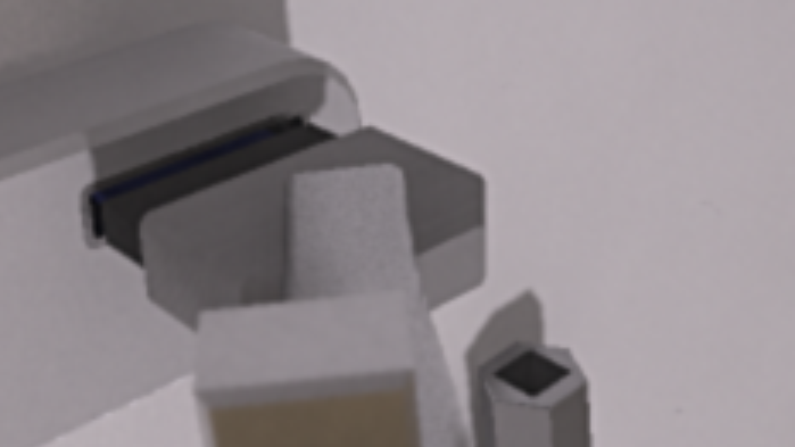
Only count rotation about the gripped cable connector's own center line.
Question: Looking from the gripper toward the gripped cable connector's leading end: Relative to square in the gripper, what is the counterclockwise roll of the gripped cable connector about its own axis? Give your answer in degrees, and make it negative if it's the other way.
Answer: -5

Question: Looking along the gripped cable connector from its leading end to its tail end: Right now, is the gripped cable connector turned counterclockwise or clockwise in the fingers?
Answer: Counterclockwise

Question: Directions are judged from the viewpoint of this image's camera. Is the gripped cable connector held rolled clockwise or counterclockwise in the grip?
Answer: Clockwise

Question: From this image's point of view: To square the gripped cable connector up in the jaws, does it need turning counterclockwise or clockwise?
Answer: Counterclockwise
